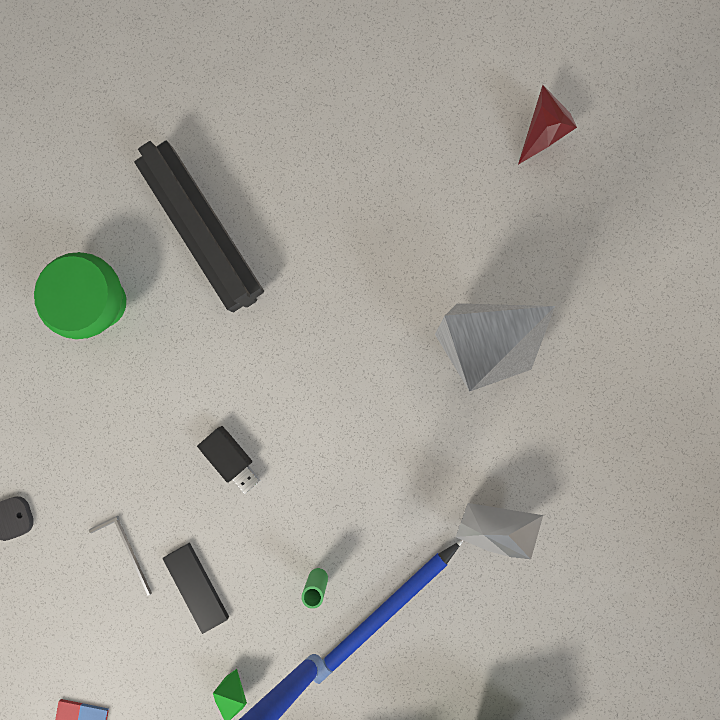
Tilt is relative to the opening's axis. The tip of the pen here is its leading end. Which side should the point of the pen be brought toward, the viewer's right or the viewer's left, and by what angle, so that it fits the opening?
The viewer's left, 11°
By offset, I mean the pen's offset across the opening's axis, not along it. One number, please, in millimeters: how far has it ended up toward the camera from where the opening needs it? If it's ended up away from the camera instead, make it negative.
-13.1 mm
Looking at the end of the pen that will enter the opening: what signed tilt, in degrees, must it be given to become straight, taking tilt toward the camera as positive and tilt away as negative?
16°
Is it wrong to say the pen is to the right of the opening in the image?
No
